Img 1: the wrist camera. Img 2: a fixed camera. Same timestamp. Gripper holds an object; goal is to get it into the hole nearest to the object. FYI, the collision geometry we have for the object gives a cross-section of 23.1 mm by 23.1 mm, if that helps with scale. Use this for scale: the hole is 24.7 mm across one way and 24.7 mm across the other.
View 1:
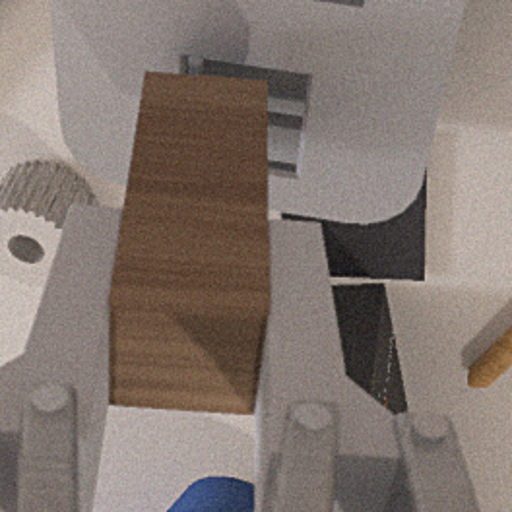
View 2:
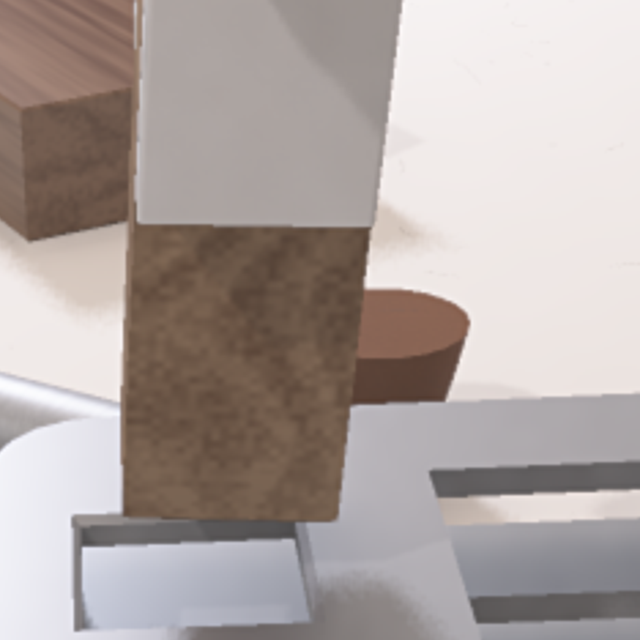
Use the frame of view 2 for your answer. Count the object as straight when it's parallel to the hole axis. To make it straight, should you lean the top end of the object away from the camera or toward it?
away

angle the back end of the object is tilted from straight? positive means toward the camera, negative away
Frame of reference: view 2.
+10°

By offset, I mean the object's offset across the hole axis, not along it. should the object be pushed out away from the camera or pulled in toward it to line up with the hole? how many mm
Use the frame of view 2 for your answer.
pulled in toward the camera, 7 mm

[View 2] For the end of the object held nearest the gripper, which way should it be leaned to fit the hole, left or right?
left

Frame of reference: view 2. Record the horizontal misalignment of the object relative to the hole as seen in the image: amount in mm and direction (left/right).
4 mm right
